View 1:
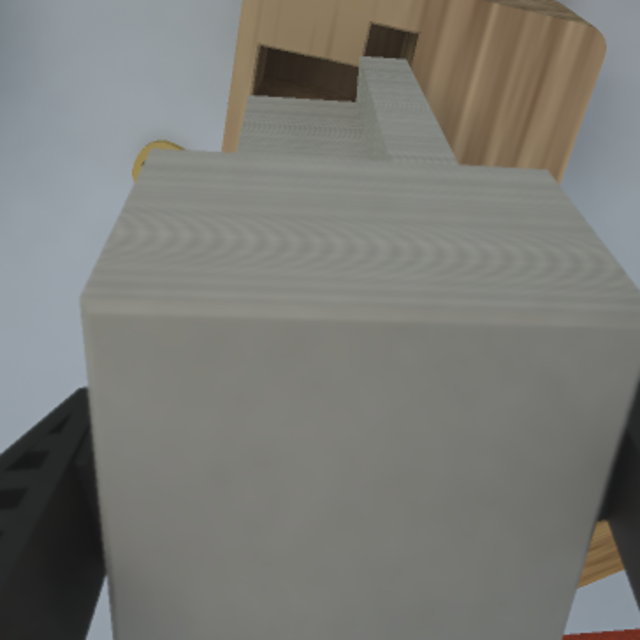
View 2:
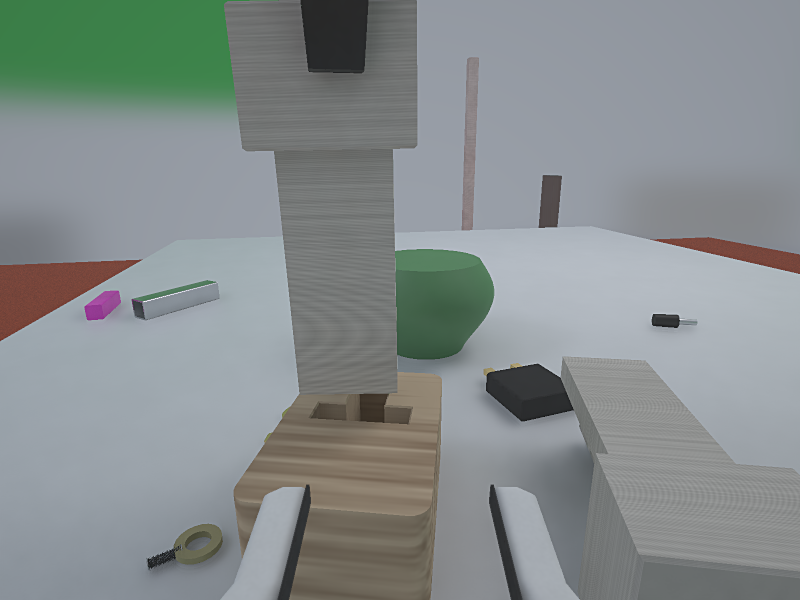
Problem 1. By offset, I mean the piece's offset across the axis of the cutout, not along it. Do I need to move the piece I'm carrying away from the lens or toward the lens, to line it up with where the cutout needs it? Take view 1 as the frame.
I need to move it toward the lens.
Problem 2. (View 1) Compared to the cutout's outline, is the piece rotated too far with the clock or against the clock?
against
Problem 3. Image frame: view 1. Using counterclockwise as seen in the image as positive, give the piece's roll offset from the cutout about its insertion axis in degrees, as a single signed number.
7
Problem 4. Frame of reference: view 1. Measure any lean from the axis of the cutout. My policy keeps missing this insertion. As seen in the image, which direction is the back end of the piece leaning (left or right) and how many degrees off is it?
Right, 4 degrees
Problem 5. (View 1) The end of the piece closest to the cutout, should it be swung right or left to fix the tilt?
It should be swung right.
